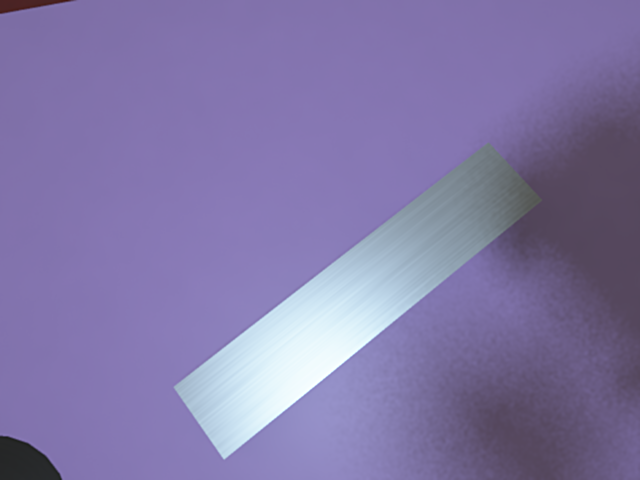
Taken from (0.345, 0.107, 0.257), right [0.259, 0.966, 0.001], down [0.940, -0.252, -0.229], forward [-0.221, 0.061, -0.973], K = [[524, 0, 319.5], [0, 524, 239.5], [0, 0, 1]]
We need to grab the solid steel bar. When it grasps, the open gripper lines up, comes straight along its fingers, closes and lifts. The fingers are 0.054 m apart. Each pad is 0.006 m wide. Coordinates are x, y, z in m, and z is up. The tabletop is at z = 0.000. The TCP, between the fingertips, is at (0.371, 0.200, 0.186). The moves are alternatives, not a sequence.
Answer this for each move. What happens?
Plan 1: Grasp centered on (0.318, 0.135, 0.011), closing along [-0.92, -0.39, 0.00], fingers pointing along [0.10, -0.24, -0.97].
It's held firmly, and lifts cleanly.
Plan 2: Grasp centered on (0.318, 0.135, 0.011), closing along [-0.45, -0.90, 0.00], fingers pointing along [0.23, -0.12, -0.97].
A finger hits the solid steel bar on the way in.
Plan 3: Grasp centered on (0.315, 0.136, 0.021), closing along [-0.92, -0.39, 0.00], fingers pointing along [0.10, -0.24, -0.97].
It's held firmly, and lifts cleanly.
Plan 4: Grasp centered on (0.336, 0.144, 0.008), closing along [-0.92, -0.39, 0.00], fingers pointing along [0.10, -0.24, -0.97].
A finger hits the solid steel bar on the way in.
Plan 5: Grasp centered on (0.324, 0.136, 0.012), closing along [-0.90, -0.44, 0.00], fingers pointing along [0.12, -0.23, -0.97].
It's held firmly, and lifts cleanly.
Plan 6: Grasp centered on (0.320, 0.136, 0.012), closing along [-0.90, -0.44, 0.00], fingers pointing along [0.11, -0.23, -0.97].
It's held firmly, and lifts cleanly.
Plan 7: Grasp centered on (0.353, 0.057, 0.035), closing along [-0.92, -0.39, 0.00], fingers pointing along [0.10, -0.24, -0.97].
The fingers miss it, and close on air.
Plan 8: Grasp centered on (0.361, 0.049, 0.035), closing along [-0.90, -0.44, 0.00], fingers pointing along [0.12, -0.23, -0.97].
The fingers miss it, and close on air.
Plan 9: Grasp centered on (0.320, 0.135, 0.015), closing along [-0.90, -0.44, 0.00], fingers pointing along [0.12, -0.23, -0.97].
It's held firmly, and lifts cleanly.
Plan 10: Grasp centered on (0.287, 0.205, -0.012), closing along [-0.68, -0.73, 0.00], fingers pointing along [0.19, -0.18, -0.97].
A finger hits the table on the way in.
